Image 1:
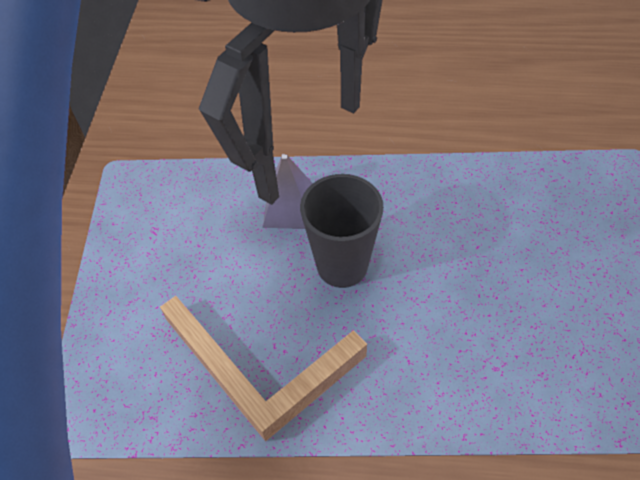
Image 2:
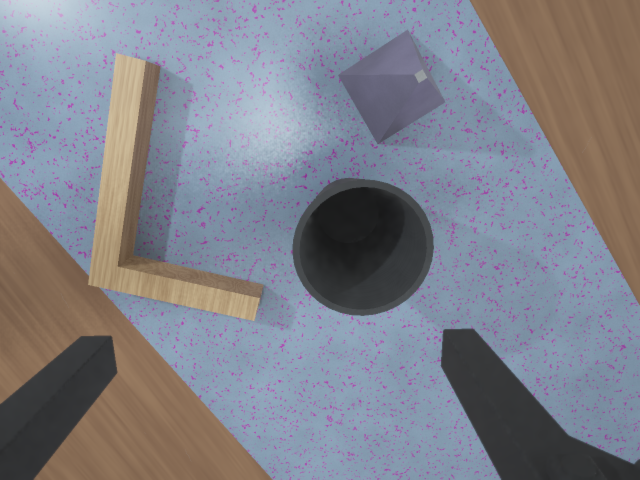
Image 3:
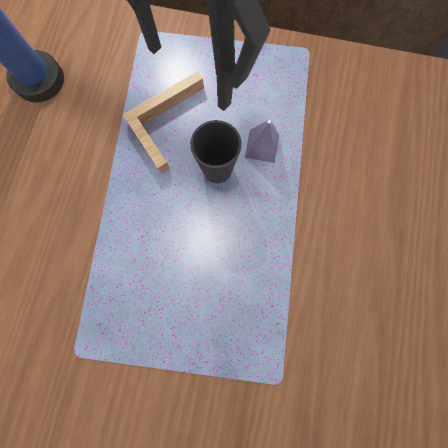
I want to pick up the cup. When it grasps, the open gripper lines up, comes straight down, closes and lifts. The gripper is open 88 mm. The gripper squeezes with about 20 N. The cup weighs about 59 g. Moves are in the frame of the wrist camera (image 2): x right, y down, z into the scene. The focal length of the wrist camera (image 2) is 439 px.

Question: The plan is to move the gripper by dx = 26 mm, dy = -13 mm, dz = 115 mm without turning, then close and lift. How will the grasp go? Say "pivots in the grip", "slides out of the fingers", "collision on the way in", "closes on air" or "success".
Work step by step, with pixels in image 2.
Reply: Open fingertips: (265, 272) and (430, 269)
Their height above the table: 82 mm
Way in: clear.
The fingers overlap it by 14 mm from their tips.
Width at the pads: 63 mm
Once gripped, the pads press on it about 20° from head-on.
Weight: about 59 g
Center of mass: (354, 227), 16 mm horizontally from the middle of where it's gripped
The pads can hold that.
Answer: success
